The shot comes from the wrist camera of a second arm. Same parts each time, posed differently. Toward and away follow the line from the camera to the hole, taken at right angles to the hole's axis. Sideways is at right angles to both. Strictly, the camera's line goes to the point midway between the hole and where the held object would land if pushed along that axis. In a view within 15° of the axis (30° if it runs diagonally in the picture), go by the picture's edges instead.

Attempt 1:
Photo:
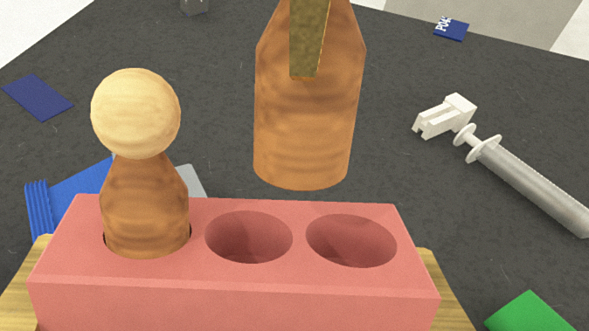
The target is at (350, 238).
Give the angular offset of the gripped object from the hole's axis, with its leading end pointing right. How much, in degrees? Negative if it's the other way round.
1.7

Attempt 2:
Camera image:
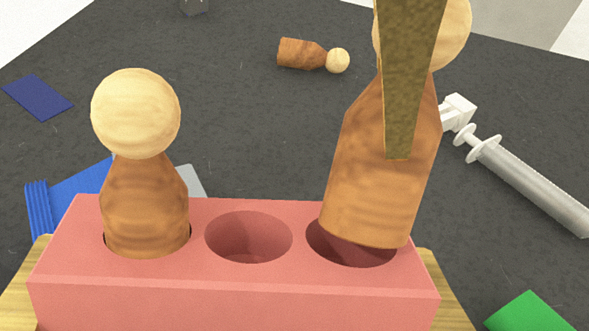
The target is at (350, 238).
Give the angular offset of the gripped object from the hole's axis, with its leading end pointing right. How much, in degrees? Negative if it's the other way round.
-2.7

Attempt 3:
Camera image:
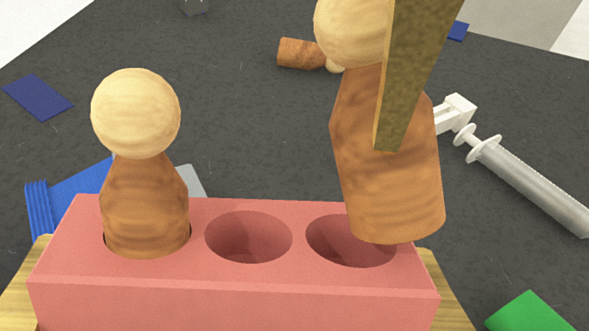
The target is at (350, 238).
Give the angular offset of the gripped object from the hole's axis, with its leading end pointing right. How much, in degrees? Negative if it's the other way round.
20.7

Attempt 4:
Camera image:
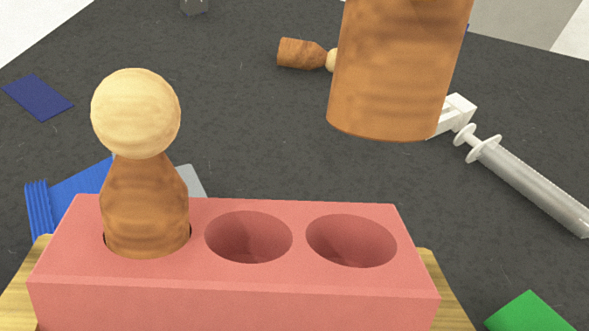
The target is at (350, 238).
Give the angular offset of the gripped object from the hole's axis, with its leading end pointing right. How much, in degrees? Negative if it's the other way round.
-0.1

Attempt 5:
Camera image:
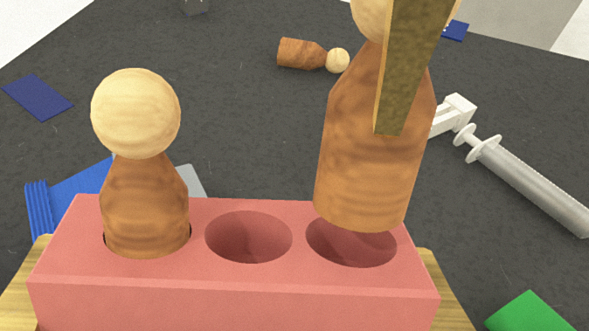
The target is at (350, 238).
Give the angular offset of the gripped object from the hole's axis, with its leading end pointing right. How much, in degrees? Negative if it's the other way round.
0.0

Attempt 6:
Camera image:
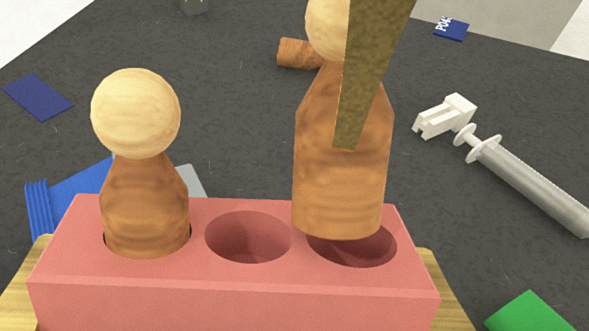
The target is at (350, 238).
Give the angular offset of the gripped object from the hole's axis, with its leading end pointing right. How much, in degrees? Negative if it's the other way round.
5.5

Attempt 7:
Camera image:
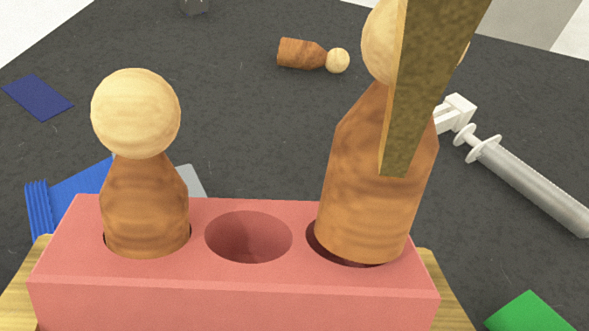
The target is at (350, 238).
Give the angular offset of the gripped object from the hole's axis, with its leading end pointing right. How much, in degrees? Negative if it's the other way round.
-2.2

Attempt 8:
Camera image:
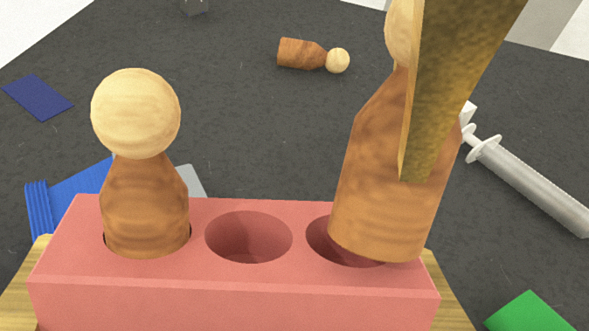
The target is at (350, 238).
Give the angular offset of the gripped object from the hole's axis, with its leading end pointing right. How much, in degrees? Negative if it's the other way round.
-2.3
